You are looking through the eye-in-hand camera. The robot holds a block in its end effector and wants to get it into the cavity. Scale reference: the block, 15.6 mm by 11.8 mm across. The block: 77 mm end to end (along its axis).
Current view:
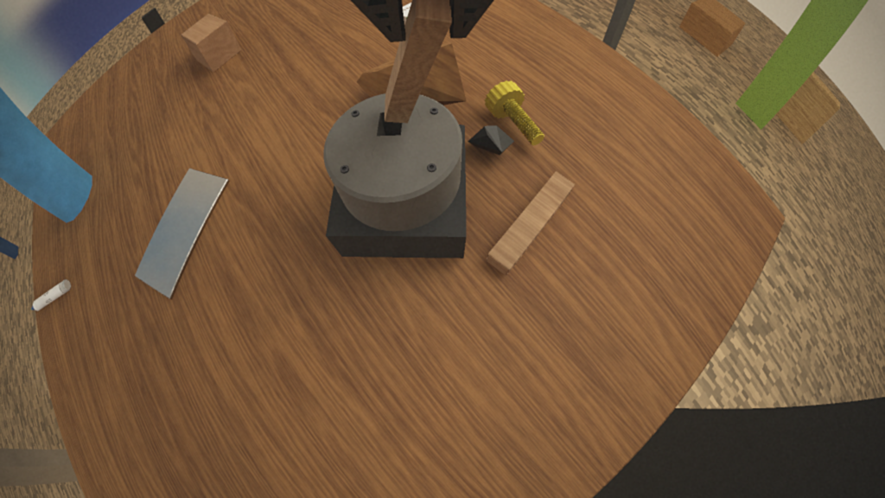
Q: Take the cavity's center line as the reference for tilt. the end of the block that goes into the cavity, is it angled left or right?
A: left
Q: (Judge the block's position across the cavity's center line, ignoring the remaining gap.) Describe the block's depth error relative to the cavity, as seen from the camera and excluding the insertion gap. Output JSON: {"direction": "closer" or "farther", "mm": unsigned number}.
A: {"direction": "farther", "mm": 4.1}
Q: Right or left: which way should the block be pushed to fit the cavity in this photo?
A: It should be pushed to the left.
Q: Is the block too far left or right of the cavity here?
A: right
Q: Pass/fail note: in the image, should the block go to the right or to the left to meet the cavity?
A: To the left
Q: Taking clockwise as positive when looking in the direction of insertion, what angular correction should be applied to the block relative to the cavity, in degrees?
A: 4°
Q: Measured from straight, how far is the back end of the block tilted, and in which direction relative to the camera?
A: 17°, toward the camera
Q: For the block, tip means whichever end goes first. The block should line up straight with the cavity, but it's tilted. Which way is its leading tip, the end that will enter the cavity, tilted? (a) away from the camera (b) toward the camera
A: a
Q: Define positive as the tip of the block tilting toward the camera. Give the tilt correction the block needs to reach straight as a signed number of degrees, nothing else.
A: 17
